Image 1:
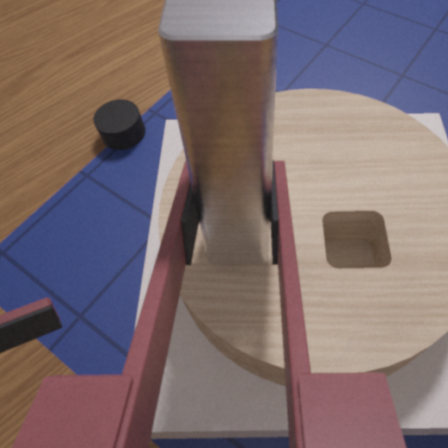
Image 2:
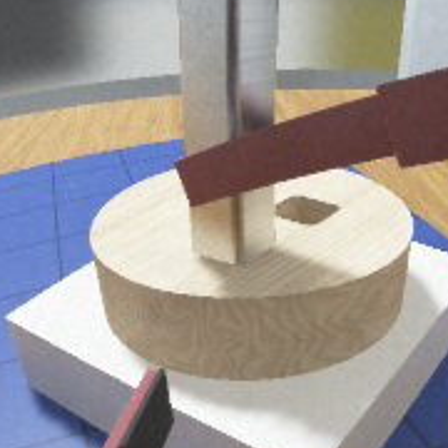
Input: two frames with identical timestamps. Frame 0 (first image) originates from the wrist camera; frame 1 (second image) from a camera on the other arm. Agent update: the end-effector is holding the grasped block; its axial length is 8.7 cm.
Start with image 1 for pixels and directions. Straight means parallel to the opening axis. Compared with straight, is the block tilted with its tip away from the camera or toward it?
It's tilted with its tip toward the camera.
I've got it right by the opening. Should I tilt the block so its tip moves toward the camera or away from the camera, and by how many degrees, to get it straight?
Tip away from the camera, 3°
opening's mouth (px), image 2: [303, 209]
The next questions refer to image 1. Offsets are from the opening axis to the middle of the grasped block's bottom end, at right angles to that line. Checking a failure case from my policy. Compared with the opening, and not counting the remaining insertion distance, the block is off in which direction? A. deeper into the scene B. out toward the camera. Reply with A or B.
B
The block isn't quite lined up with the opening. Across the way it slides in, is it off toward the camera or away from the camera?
toward
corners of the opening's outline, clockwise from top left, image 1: [321, 211], [382, 210], [393, 267], [327, 268]
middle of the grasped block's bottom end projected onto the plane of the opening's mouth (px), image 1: [238, 240]
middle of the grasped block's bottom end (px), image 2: [234, 247]
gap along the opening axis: 2.0 mm
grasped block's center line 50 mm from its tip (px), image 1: [230, 139]
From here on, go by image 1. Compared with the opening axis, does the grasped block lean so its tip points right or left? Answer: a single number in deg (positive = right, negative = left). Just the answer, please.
-1
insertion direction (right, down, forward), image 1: [0.02, 0.56, 0.83]
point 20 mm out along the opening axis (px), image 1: [366, 209]
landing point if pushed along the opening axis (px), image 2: [234, 253]
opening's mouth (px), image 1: [355, 238]
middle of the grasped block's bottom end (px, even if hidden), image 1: [238, 237]
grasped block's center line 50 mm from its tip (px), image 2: [228, 89]
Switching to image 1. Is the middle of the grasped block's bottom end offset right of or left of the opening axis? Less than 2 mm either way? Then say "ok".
left
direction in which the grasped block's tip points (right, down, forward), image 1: [-0.01, 0.59, 0.81]
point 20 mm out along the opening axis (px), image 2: [305, 158]
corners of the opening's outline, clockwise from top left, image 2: [261, 212], [294, 193], [344, 207], [313, 227]
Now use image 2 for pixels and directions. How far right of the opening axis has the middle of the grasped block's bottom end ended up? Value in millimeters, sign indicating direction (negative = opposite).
-23.3
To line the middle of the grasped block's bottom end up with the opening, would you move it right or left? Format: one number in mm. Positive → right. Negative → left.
+23.3
